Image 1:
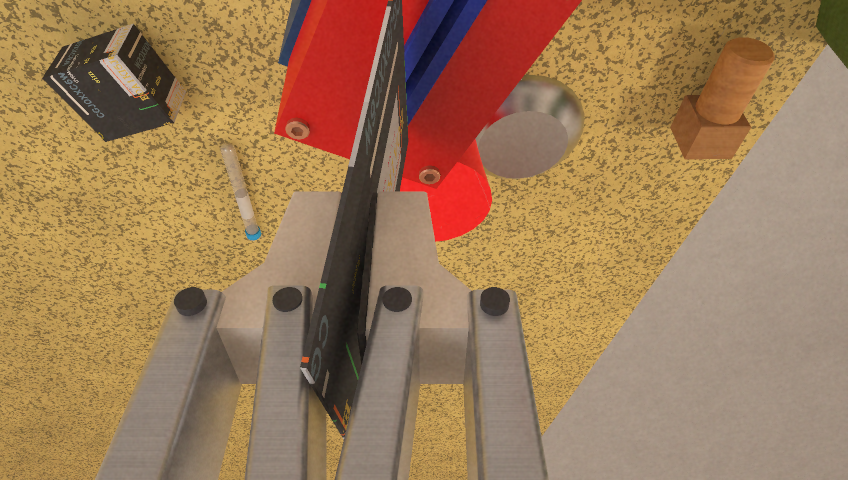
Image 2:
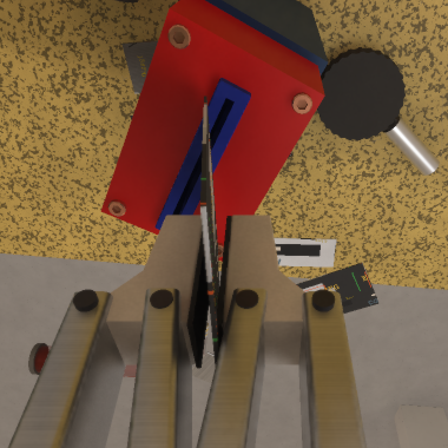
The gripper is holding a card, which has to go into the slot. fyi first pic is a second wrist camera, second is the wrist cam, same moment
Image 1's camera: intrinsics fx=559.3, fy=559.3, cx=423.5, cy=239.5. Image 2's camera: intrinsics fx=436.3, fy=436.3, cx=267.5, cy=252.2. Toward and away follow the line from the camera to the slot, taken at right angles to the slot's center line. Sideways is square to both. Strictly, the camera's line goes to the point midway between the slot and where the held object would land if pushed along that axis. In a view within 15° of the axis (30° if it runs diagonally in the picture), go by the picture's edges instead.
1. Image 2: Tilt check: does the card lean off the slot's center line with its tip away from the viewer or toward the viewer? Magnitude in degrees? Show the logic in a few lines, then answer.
Tip at (211, 175)
50 mm back along its center line: (213, 245)
If it were straight, that would be at (186, 265)
The difference has a component of 24.5 px toward the viewer
At about 3.01 px/mm, that's 24.5 / 3.01 = 8.1 mm
Its back end leans asin(8.1 / 50) = 9° that way, so its tip points away from the viewer
Final answer: 9° away
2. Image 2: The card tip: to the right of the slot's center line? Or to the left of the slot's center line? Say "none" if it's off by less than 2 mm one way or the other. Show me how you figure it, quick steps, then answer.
Tip at (211, 175), slot at (197, 169)
Gap along the axis ≈ 3.4 mm
Pushed straight in, it lands at (212, 171)
Its miss has a component of 14.8 px to the right
Scale that way ≈ 2.84 px/mm
Offset = 14.8 / 2.84 = 5.2 mm
Final answer: Right
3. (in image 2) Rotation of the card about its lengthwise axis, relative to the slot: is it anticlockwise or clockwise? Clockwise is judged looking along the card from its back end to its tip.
Anticlockwise
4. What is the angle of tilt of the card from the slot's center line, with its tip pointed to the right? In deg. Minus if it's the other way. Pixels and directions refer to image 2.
-5
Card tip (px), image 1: (403, 68)
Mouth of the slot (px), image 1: (424, 62)
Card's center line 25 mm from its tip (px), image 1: (388, 145)
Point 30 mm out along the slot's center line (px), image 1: (428, 142)
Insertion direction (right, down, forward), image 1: [-0.03, -0.79, 0.62]
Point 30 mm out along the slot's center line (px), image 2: (182, 214)
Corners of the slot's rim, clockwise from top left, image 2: (226, 97), (234, 102), (174, 227), (167, 224)
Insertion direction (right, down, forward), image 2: [0.03, -0.61, 0.79]
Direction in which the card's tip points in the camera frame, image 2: [-0.12, -0.51, 0.85]
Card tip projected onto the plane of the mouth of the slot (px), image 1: (403, 60)
